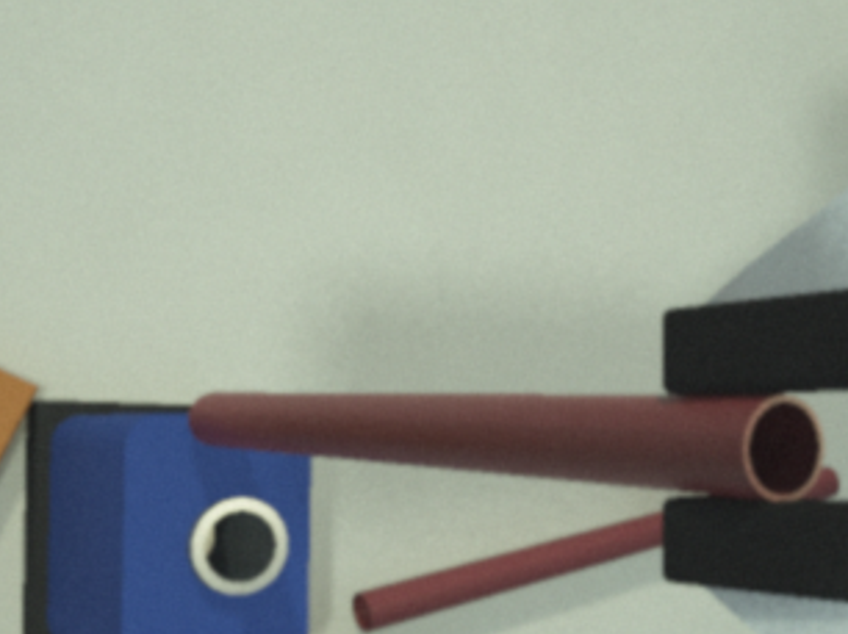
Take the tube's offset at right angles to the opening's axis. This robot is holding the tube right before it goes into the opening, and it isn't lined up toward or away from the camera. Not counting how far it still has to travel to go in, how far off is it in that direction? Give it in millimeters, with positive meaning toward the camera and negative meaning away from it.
+7 mm
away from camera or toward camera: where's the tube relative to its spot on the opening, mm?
toward camera, 7 mm
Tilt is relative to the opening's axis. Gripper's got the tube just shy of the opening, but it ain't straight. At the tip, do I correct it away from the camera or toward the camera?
Toward
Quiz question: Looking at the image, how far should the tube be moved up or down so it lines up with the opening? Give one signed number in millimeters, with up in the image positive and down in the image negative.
-22 mm
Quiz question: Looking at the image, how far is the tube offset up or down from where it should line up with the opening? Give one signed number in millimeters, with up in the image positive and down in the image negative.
+22 mm
